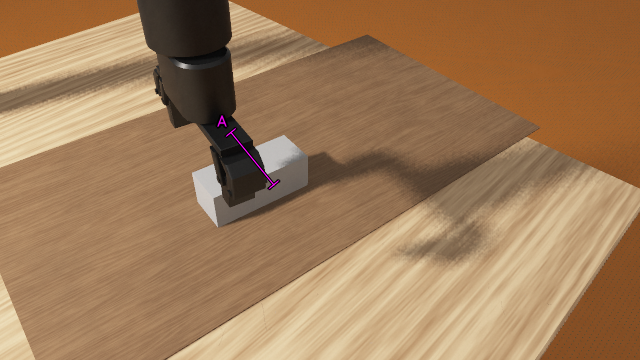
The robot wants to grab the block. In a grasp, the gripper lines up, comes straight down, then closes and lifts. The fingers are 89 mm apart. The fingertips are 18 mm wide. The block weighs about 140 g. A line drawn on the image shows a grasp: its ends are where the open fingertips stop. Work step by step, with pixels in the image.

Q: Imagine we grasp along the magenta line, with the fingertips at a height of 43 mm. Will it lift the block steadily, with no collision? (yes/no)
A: Open fingertips: [230, 132] and [273, 184]
Way in: clear.
Between the pads: nothing. They close 6 mm short of it.
Answer: no
